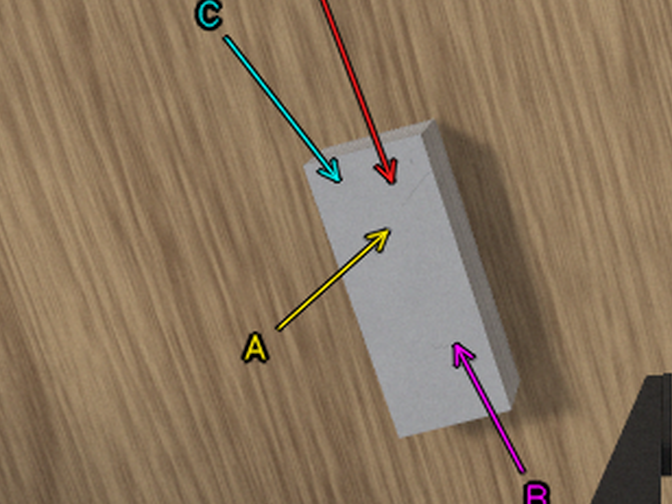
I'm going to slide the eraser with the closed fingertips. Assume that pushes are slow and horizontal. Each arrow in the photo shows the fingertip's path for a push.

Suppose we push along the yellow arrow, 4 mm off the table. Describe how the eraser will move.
It slides, and turns clockwise by about 25° (seen from above).
